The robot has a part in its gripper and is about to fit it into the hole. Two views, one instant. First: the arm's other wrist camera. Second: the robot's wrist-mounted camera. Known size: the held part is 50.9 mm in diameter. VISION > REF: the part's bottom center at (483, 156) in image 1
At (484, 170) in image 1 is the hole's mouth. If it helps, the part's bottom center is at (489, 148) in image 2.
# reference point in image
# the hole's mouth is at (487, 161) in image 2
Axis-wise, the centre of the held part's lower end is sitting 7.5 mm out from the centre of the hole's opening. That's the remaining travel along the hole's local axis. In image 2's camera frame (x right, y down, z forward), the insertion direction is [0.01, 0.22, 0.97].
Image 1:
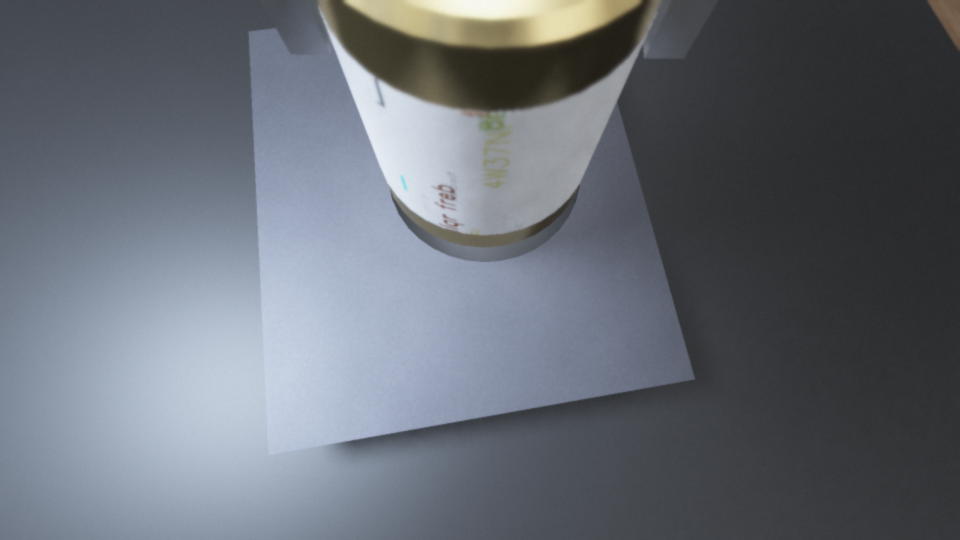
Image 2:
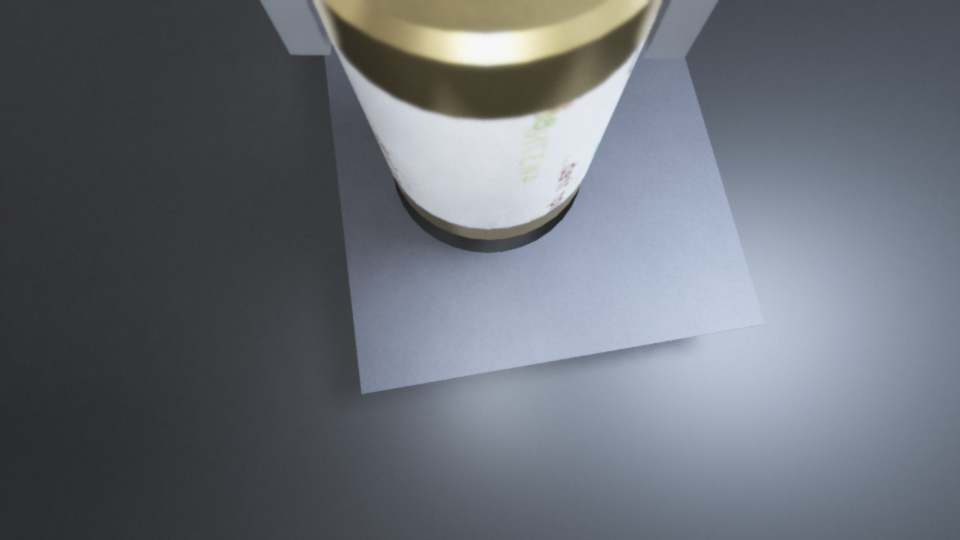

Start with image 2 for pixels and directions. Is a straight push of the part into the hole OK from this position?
Yes. It's lined up and straight, so push it straight in.
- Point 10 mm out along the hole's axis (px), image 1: (485, 151)
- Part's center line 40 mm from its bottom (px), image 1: (486, 44)
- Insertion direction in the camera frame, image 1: [-0.02, 0.27, 0.96]
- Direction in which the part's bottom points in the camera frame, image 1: [-0.02, 0.27, 0.96]
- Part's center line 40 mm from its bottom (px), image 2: (488, 42)
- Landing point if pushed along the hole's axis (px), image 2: (489, 161)
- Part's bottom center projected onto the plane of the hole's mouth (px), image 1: (482, 170)
